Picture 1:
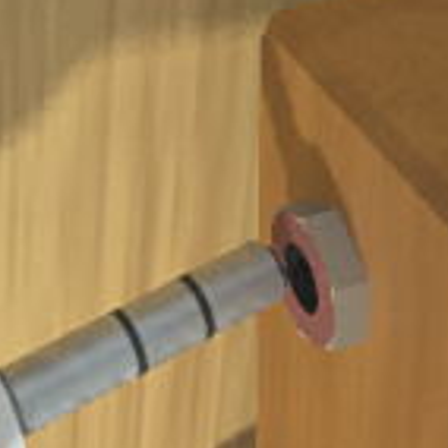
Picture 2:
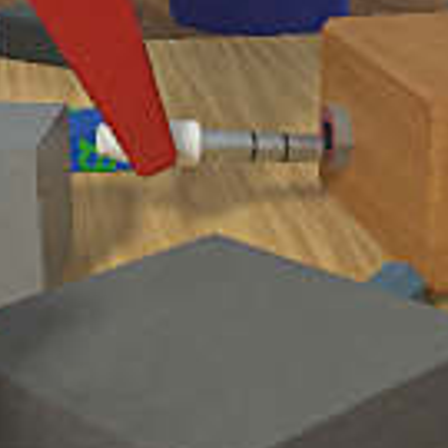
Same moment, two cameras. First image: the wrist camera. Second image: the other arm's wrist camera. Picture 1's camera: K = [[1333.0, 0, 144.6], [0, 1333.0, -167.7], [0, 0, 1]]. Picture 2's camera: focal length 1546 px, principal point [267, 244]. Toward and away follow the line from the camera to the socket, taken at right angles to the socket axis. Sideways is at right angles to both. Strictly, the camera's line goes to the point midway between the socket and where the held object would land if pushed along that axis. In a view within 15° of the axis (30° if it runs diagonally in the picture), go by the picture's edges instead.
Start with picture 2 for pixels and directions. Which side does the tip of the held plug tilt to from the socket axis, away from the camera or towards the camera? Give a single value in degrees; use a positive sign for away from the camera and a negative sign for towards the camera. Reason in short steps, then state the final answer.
If it were straight, the held plug would be seen about 74° from end-on
It's seen about 67° from end-on
Its back end leans 74 - 67 = 7° towards the camera, so its tip points away from the camera
Final answer: 7

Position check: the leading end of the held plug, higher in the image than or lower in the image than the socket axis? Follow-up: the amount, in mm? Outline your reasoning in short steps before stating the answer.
Tip at [321, 149], socket at [327, 135]
Gap along the axis ≈ 1.5 mm
Pushed straight in, it lands at [328, 148]
Its miss has a component of 13.1 px down in the image
Scale that way ≈ 4.49 px/mm
Offset = 13.1 / 4.49 = 2.9 mm
Final answer: 2.9 mm lower

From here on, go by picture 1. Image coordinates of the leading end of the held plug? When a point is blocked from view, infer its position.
[274, 265]

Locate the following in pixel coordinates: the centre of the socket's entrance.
[301, 278]

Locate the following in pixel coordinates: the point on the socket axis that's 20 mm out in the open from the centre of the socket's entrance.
[110, 339]

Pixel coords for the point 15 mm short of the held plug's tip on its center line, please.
[144, 333]

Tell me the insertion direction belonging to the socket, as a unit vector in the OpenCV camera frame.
[0.93, -0.18, 0.33]

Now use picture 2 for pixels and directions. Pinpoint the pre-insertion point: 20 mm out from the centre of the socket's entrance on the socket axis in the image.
[240, 142]

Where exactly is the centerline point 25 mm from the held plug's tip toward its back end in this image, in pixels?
[215, 144]

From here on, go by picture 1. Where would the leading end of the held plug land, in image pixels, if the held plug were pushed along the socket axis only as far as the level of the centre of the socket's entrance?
[287, 261]

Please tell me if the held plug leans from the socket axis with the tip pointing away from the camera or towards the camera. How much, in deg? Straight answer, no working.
2° away
